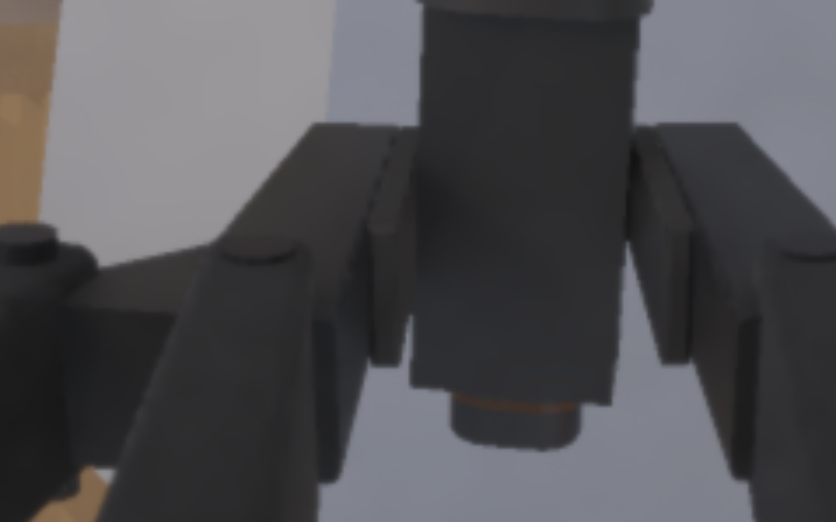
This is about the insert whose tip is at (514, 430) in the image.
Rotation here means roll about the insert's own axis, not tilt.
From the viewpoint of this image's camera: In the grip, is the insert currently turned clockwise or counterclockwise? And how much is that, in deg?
Clockwise, 7.5 degrees

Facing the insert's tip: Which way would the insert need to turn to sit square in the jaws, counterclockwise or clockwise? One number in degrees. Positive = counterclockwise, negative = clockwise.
-7.5

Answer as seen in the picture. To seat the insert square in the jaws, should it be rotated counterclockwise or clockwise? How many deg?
Counterclockwise, 7.5 degrees
